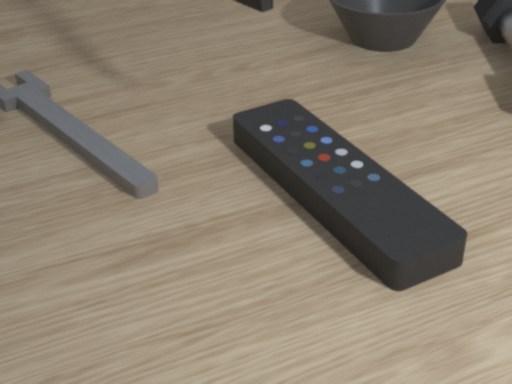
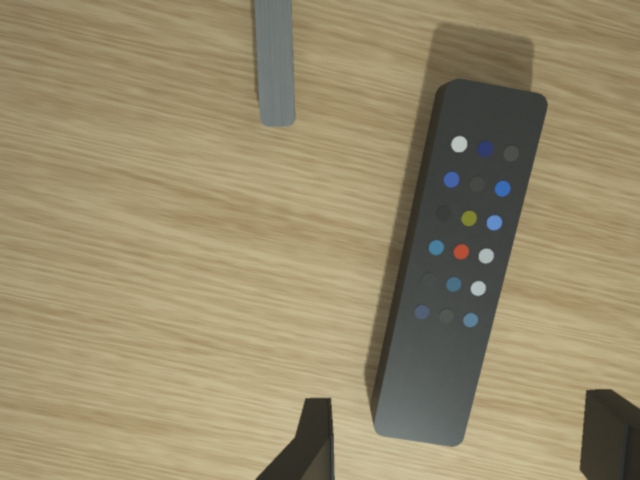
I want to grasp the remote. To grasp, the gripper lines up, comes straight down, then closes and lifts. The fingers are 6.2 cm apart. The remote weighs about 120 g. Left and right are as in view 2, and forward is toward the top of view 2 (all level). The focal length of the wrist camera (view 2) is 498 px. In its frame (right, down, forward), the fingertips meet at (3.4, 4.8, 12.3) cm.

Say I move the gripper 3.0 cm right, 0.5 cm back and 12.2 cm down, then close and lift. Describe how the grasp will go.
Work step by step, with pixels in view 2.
Open fingertips: (384, 301) and (510, 298)
Their height above the table: 1.2 cm
Way in: clear.
The fingers overlap it by 0.7 cm from their tips.
Width at the pads: 5.0 cm
Once gripped, the pads press on it about 10° from head-on.
Weight: about 120 g
Center of mass: (450, 271), 1.4 cm horizontally from the middle of where it's gripped
The pads can hold that.
Answer: It's held firmly, and lifts cleanly.

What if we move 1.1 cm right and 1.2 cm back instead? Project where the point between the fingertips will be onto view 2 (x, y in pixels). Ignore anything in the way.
(496, 478)

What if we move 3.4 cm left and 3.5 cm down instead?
(317, 371)
